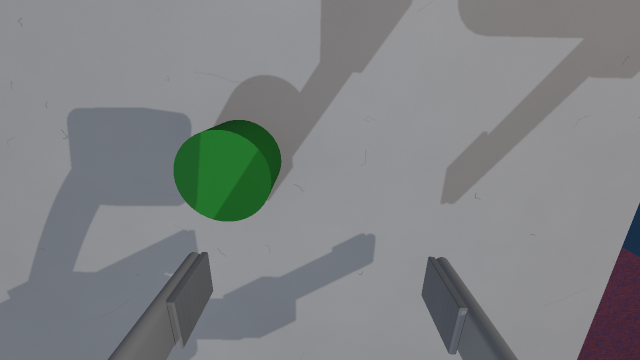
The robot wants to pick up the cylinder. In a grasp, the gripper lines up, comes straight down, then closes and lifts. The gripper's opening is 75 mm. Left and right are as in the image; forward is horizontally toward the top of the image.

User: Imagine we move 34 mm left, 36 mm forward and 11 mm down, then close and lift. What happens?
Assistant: It's held firmly, and lifts cleanly.

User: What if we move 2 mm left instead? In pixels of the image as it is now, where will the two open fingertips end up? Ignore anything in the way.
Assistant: (206, 271) and (418, 275)
